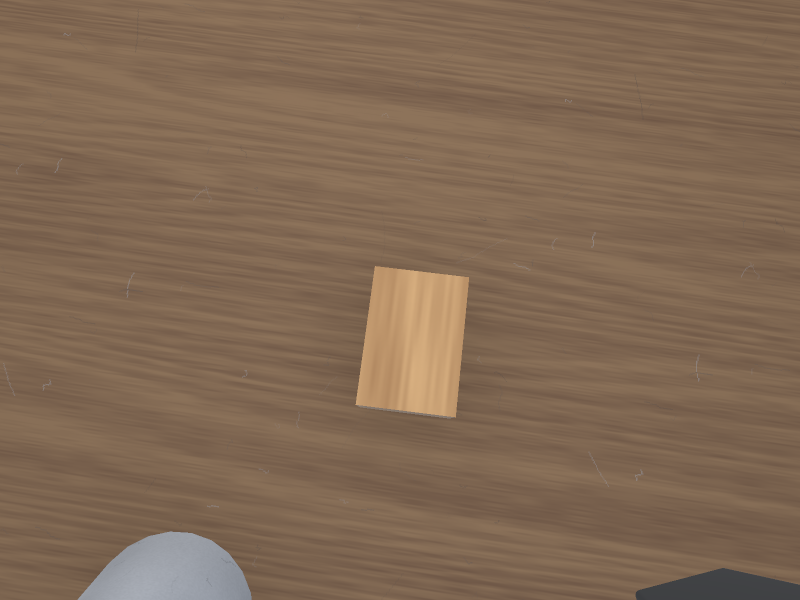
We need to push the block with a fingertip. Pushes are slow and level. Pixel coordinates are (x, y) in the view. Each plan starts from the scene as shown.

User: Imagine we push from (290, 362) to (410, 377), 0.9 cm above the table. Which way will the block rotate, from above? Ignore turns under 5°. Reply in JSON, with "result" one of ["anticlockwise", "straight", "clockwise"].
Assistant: {"result": "anticlockwise"}

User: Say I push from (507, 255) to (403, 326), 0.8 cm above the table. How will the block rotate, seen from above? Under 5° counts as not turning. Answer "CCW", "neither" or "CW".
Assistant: CCW

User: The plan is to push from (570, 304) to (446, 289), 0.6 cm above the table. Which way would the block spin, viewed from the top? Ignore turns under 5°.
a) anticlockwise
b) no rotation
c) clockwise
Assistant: a

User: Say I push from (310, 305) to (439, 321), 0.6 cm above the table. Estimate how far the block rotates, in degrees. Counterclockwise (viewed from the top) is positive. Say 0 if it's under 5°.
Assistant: -58

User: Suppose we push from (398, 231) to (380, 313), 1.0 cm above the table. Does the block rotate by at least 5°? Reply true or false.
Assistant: true

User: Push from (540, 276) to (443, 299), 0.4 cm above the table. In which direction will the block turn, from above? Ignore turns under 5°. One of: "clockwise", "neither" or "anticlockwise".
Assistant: anticlockwise

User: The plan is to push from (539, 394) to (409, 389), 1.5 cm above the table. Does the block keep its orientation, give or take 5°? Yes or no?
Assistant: No

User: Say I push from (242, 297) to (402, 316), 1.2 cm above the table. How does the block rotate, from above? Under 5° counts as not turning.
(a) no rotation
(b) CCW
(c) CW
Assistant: c

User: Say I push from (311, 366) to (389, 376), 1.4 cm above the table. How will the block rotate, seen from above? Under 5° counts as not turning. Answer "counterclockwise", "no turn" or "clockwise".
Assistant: counterclockwise
